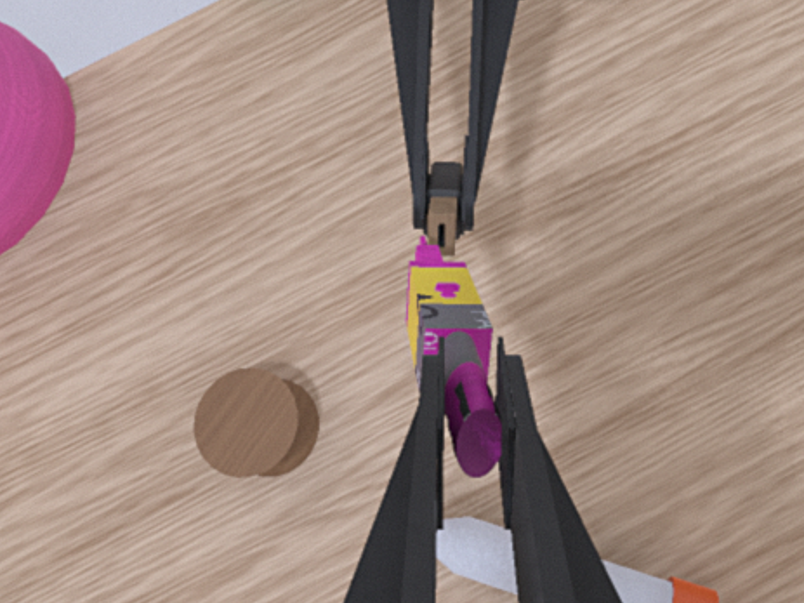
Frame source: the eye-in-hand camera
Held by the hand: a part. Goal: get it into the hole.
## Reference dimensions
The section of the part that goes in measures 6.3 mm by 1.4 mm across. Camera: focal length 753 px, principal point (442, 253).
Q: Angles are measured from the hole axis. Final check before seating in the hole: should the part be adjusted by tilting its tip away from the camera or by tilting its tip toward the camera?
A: It should be adjusted by tilting its tip 6° toward the camera.
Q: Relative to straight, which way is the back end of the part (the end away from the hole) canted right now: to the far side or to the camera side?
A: Camera side
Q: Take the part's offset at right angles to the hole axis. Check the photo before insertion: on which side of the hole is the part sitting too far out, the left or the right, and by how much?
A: The left, 4.7 mm
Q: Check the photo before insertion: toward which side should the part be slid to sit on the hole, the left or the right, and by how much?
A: The right, 4.7 mm
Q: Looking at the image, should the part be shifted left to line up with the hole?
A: No
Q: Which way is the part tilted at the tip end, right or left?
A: Left
